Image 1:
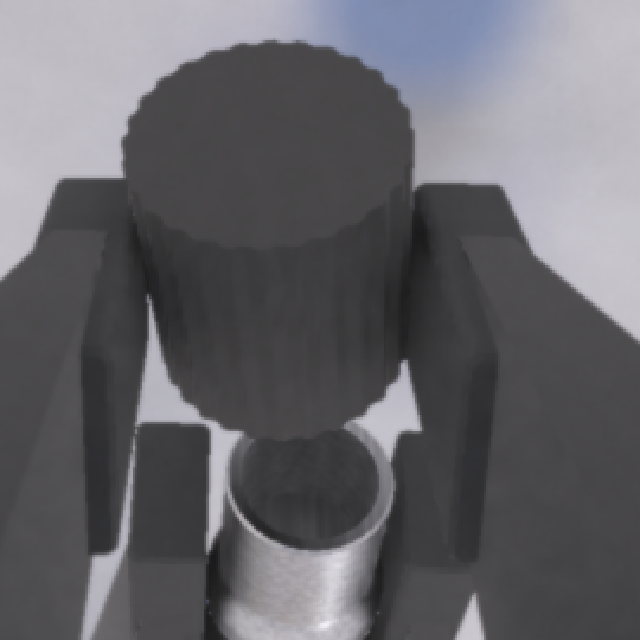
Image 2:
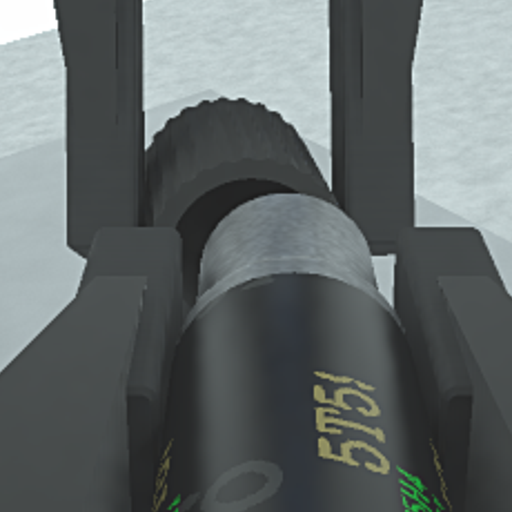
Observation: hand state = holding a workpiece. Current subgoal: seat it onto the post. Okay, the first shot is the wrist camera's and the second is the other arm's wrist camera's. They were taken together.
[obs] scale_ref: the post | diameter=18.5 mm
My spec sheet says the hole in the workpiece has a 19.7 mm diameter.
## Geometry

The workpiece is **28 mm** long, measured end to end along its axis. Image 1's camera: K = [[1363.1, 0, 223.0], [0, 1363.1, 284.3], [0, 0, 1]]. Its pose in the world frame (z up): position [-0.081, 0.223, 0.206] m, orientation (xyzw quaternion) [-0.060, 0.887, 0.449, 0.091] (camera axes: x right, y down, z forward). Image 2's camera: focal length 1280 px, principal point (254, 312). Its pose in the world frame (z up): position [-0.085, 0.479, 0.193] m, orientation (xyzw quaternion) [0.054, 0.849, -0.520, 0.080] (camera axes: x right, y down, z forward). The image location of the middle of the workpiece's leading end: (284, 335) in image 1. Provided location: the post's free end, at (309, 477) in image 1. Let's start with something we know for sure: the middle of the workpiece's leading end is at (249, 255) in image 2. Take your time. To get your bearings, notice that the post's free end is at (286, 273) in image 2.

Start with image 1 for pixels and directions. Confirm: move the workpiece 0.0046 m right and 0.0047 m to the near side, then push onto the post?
No. Tilt the workpiece's tail end 7.0 degrees right, pivoting on its leading end. Then make that move, and guide it straight on.
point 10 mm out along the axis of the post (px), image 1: (317, 427)
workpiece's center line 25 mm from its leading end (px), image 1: (268, 162)
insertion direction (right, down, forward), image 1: [-0.03, 0.62, 0.78]
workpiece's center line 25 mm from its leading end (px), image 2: (228, 189)
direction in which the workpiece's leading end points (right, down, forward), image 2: [0.12, 0.41, -0.91]
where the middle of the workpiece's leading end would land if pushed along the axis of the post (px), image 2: (249, 318)
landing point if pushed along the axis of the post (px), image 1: (272, 434)
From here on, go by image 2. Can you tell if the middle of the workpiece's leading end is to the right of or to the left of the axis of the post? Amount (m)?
left, 0.0041 m
